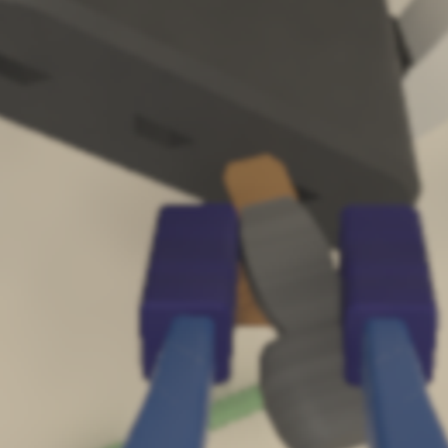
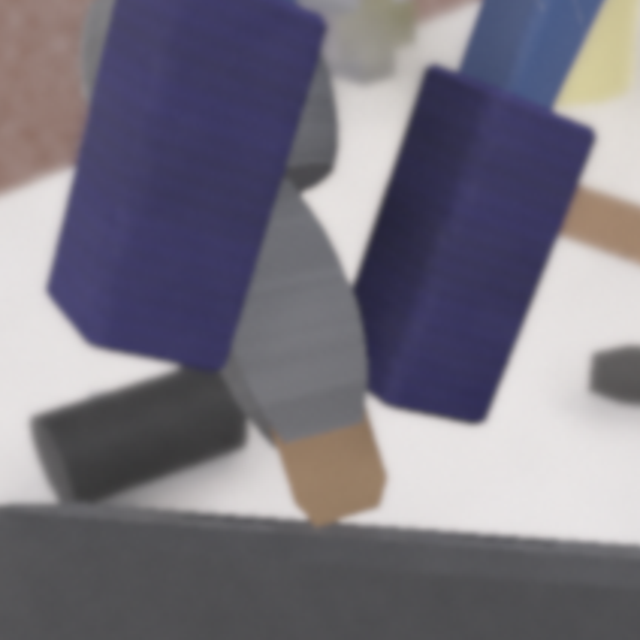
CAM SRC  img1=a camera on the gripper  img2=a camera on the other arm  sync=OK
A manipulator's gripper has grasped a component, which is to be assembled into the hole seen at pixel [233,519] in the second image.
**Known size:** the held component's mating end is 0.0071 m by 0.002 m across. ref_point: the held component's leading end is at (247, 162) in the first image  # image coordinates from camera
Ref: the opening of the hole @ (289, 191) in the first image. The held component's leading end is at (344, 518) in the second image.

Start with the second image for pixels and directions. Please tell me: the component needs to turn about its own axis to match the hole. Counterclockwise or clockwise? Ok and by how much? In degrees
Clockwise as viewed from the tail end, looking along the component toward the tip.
clockwise, 30°
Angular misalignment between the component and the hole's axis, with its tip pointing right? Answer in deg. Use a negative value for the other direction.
21
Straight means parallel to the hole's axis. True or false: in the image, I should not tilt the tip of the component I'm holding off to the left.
False
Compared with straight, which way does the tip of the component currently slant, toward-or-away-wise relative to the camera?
Toward the camera
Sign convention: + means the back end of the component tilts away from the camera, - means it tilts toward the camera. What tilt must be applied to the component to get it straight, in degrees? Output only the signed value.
-4
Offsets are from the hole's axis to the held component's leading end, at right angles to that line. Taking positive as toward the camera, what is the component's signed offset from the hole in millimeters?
+3.2 mm
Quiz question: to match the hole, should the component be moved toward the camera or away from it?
Away from it
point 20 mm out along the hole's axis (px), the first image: (303, 330)
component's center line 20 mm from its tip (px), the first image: (307, 316)
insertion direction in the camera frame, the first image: [-0.08, -0.79, 0.61]
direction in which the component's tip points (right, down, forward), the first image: [-0.34, -0.86, 0.37]
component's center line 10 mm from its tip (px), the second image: (299, 373)
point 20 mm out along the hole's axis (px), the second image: (248, 219)
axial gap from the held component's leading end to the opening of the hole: 0.7 mm
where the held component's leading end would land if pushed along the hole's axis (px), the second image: (343, 529)
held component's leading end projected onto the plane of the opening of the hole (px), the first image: (247, 157)
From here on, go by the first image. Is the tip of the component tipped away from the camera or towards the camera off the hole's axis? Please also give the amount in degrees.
towards, 15°
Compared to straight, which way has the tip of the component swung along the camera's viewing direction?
Toward the camera
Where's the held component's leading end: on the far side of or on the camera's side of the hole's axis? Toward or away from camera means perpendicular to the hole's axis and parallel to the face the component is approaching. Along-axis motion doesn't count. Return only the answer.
camera's side
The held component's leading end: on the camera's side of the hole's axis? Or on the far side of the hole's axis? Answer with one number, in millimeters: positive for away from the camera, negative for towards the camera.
-6.7
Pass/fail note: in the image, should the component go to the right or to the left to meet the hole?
To the right
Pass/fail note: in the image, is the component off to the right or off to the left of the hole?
Off to the left
